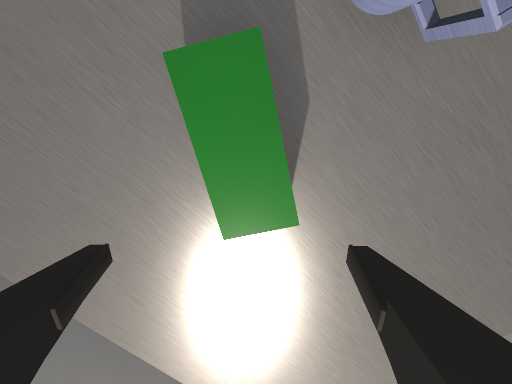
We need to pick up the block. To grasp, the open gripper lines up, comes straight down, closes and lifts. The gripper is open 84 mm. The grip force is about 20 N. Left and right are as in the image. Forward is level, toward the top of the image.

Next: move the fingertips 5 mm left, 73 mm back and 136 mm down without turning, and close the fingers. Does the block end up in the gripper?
No

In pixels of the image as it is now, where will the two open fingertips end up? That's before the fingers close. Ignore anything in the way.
(193, 229) and (287, 230)

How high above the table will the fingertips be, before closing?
41 mm

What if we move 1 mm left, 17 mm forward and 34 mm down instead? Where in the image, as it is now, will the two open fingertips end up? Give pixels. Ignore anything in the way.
(136, 174) and (327, 175)

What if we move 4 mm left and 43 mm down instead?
(144, 200) and (314, 201)
